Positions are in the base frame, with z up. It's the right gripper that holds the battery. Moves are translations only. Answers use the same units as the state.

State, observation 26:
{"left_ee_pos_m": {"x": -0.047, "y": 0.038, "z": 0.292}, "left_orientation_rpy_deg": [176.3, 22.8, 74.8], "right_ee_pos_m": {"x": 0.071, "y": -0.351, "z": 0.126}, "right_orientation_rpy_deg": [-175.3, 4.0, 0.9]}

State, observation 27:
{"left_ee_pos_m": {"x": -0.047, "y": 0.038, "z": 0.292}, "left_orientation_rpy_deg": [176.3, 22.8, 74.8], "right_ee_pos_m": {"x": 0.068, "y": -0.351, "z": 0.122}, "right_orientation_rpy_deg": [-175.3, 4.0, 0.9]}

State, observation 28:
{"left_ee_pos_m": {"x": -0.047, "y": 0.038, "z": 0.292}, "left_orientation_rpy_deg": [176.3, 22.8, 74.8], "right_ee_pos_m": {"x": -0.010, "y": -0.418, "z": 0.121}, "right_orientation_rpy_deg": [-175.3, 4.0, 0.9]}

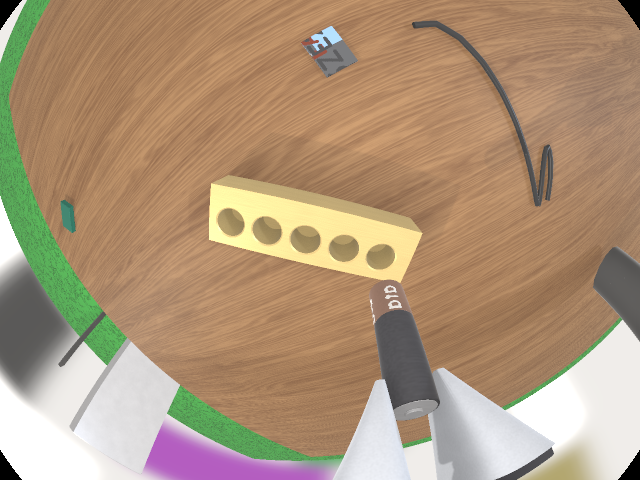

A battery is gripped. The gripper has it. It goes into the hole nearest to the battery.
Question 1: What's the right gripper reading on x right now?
-0.010 m
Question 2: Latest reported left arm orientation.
[176.3, 22.8, 74.8]
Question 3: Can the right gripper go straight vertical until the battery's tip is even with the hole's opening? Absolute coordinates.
{"x": -0.010, "y": -0.418, "z": 0.081}
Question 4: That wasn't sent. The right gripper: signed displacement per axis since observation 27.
{"x": -0.078, "y": -0.067, "z": -0.001}
